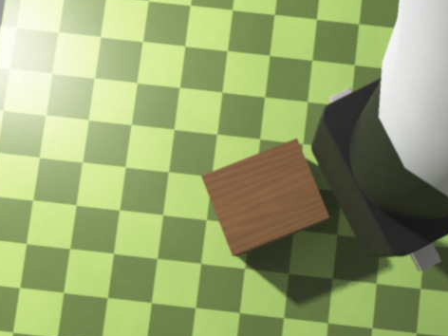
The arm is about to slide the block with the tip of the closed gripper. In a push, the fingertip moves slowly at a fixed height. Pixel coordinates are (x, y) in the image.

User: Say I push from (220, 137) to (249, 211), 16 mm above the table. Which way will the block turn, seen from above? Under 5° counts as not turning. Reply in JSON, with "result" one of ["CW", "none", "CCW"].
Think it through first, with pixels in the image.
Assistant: In the image, it goes mostly down.
The center of mass is at (265, 200).
The push's line passes left of the center of mass.
Pushing down, left of the center of mass, turns it counterclockwise.
Answer: {"result": "CCW"}
